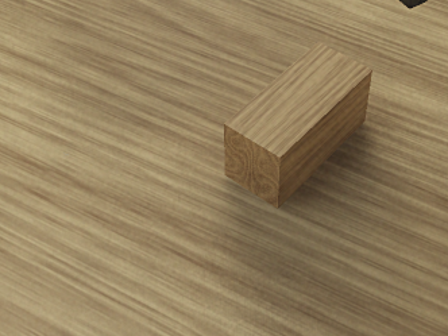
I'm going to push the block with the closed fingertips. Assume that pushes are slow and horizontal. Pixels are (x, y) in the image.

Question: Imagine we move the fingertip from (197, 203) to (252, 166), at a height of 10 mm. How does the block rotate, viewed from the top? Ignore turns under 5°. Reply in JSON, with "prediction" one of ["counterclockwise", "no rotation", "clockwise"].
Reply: {"prediction": "no rotation"}
